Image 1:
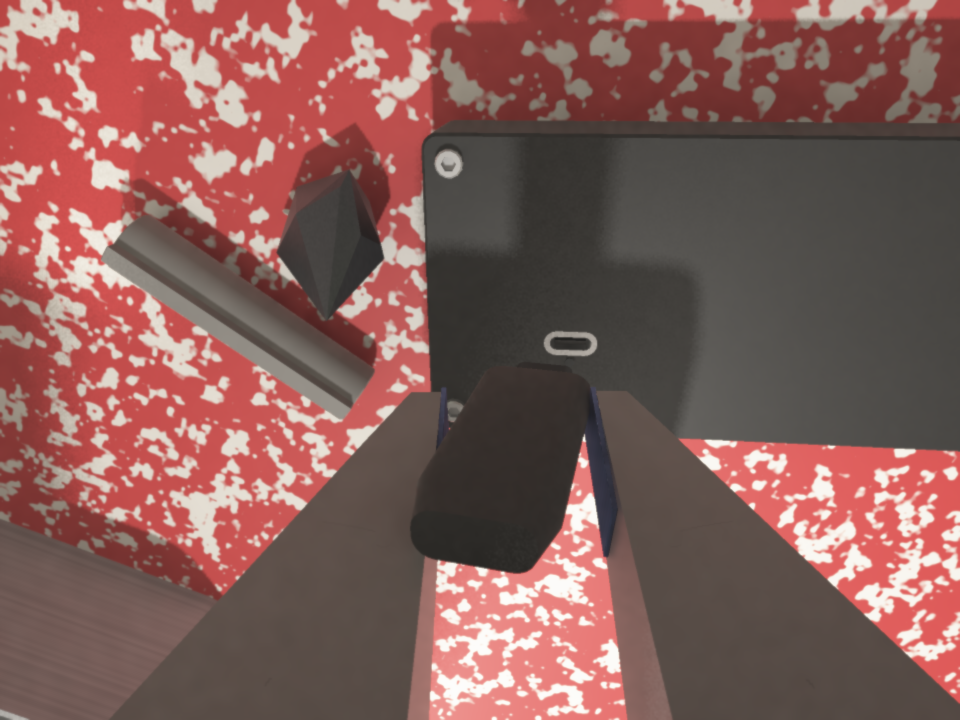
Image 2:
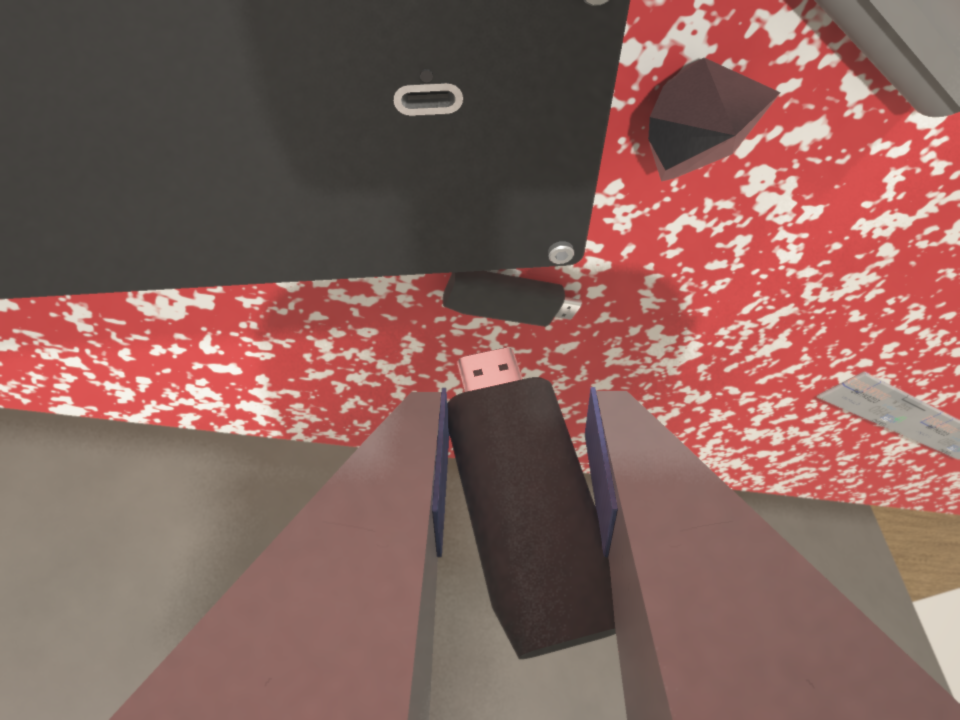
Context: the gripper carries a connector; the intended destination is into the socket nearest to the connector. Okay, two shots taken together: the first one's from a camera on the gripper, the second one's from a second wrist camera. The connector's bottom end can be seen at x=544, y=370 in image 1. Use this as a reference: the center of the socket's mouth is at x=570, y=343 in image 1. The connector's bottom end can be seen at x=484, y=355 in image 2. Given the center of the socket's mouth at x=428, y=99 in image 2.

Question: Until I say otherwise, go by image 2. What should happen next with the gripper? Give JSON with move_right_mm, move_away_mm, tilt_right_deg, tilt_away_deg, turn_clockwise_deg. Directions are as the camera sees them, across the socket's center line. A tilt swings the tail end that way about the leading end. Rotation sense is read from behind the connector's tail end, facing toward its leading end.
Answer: {"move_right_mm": -5.7, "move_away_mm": -13.7, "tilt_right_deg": -10, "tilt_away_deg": -2, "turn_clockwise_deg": 1}
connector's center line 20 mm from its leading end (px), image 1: x=516, y=437
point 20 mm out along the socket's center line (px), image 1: x=574, y=386
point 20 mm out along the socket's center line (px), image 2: x=432, y=181
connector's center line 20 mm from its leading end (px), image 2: x=523, y=482
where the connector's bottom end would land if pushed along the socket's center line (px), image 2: x=466, y=165
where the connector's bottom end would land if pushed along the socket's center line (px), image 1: x=545, y=281
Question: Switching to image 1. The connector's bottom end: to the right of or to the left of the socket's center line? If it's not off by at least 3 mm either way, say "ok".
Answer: left
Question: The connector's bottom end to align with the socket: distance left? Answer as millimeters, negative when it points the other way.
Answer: -4.7
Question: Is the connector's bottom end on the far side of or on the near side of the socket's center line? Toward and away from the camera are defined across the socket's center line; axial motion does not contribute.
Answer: near side
